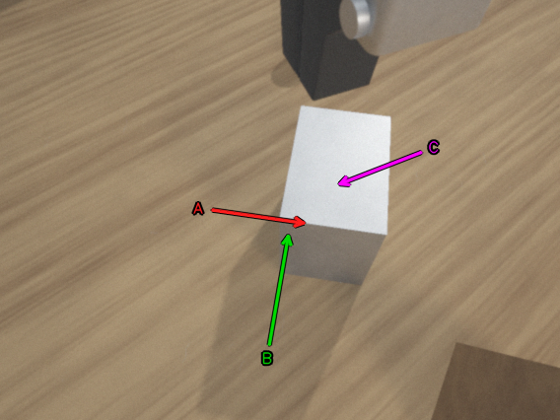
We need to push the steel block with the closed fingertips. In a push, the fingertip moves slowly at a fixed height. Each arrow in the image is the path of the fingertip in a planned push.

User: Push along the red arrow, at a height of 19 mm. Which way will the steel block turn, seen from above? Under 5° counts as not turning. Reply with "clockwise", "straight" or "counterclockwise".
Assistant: counterclockwise
